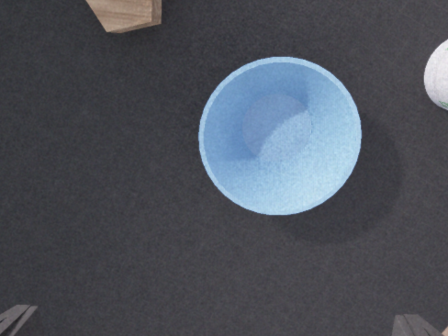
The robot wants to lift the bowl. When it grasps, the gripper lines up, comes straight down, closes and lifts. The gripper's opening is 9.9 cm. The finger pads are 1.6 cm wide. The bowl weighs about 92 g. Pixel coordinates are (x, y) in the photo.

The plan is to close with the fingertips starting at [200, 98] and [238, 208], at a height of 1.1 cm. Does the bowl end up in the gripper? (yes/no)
no
